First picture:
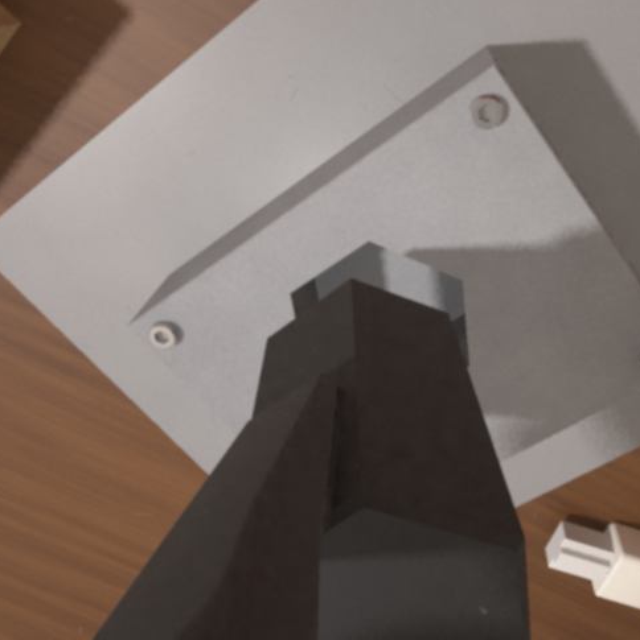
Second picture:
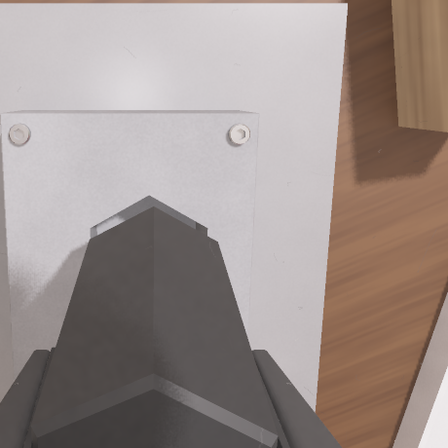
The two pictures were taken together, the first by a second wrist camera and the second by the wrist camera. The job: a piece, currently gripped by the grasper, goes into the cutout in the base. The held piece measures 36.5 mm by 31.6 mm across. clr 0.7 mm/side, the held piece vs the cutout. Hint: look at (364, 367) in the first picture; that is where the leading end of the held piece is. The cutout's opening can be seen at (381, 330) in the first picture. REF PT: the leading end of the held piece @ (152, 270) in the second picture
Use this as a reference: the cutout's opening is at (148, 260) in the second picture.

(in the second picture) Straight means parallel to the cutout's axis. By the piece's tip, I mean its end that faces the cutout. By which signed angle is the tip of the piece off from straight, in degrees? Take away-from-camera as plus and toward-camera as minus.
-8°

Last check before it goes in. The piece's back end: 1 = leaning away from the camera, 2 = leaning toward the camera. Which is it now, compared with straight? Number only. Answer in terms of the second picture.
1

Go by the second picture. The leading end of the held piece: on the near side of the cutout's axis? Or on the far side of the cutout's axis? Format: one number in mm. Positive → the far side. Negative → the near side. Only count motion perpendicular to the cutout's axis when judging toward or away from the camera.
-2.0

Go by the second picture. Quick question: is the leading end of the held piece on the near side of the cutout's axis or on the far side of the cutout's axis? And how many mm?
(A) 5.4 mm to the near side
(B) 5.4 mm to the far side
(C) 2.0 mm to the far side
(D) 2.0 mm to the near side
D

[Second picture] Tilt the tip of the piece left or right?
Left

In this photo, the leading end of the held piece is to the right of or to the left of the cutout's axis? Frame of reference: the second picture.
right

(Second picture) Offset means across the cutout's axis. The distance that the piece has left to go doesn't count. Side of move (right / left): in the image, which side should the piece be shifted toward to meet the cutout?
Left
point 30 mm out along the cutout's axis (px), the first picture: (366, 430)
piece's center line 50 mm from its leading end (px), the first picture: (382, 603)
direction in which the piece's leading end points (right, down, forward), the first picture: [-0.08, -0.36, 0.93]
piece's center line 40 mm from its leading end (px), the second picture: (152, 403)
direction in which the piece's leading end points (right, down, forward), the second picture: [0.05, -0.30, 0.95]
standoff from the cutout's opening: 11.8 mm
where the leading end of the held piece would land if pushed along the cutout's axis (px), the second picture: (150, 253)
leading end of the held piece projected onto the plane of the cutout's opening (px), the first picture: (370, 333)
